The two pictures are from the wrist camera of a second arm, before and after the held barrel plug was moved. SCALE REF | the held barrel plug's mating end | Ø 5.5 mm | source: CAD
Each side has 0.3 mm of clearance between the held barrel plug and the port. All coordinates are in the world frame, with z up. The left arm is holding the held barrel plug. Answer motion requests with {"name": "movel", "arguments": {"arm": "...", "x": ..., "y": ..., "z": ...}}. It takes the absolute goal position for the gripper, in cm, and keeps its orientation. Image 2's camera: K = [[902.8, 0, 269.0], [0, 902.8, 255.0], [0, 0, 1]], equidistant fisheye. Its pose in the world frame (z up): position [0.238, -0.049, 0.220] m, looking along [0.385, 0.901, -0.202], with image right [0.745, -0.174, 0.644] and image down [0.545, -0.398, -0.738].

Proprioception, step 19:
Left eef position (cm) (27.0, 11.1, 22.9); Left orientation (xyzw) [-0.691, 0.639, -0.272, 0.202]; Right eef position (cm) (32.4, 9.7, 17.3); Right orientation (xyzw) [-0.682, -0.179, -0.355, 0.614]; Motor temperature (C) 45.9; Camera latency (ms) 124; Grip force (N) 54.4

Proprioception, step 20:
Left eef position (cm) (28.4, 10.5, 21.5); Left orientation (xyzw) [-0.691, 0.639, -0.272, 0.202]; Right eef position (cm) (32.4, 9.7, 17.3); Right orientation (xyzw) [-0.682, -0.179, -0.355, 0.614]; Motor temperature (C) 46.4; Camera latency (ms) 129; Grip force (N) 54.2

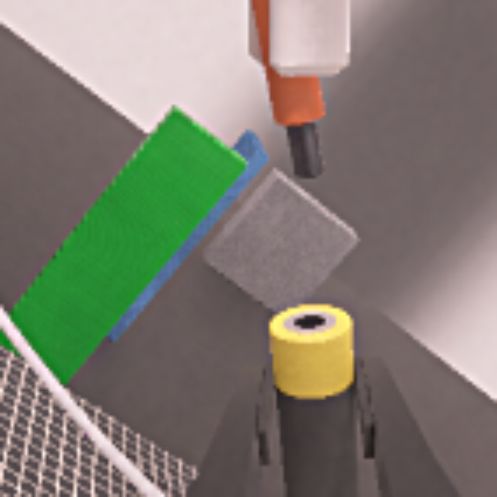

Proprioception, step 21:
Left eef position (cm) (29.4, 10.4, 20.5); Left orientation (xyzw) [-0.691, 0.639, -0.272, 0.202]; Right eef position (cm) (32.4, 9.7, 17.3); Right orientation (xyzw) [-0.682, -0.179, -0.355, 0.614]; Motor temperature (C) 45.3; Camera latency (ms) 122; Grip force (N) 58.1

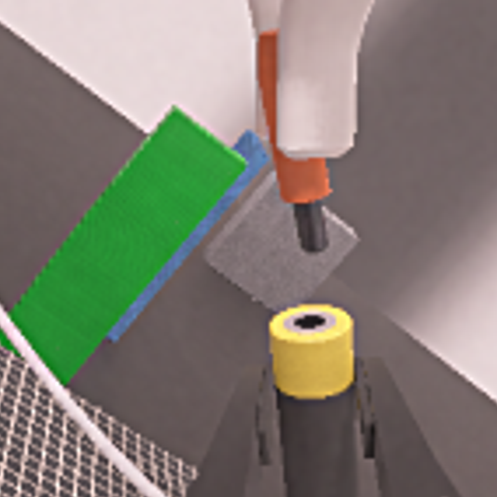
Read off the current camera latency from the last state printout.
122 ms
